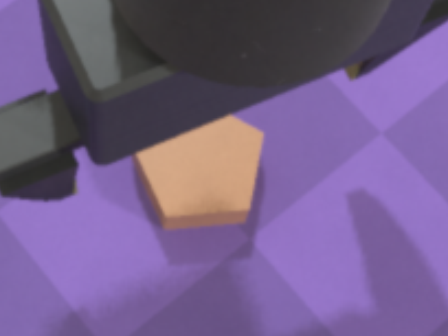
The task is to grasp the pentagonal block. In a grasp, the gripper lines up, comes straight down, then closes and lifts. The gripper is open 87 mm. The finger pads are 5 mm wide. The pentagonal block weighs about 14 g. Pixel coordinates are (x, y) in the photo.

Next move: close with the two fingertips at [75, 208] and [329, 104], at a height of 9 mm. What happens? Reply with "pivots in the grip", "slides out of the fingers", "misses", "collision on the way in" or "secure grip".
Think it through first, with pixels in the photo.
Way in: clear.
The fingers overlap it by 5 mm from their tips.
Width at the pads: 38 mm
Once gripped, the pads press on it head-on.
Weight: about 14 g
Center of mass: [199, 166], 2 mm horizontally from the middle of where it's gripped
The pads can hold that.
Answer: secure grip
